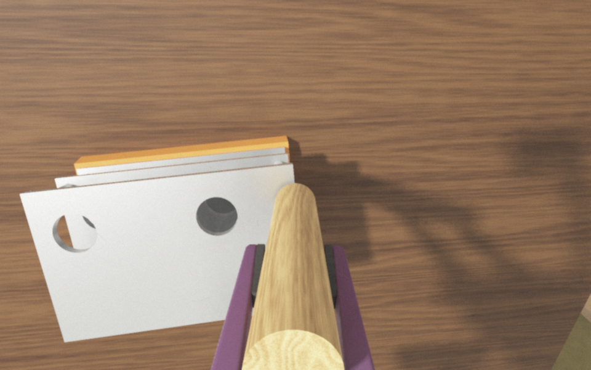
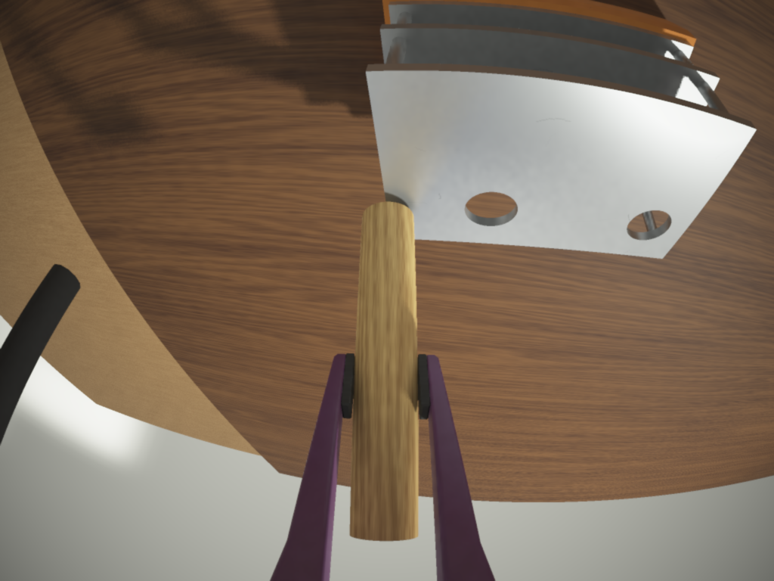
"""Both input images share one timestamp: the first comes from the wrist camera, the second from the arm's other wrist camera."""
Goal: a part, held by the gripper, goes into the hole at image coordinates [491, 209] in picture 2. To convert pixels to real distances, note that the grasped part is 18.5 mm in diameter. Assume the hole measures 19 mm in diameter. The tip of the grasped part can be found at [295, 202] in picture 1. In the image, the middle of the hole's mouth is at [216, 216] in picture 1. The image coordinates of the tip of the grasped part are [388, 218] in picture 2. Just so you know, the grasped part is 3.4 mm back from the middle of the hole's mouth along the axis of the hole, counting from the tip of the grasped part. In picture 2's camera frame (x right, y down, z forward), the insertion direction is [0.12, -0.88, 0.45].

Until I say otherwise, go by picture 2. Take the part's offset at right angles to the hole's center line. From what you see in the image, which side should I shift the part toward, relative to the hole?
The right
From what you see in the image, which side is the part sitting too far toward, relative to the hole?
The left
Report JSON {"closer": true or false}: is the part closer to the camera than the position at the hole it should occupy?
{"closer": false}
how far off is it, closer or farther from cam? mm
farther, 4.1 mm
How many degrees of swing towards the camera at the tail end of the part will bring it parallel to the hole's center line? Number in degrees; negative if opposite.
1
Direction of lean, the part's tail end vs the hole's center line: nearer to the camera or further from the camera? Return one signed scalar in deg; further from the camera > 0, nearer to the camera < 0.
1
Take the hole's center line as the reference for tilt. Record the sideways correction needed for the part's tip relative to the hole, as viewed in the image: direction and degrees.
Right, 6°
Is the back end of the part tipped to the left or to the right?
right
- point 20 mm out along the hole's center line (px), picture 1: [211, 233]
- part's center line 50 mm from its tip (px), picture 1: [294, 249]
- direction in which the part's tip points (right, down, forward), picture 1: [0.00, -0.25, 0.97]
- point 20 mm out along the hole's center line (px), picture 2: [492, 257]
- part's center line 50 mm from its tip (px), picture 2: [386, 353]
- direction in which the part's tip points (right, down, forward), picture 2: [0.01, -0.89, 0.46]
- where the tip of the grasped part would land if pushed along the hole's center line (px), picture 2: [389, 210]
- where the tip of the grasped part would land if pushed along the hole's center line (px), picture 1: [294, 200]
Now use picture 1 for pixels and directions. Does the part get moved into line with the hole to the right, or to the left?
left
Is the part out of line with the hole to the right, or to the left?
right
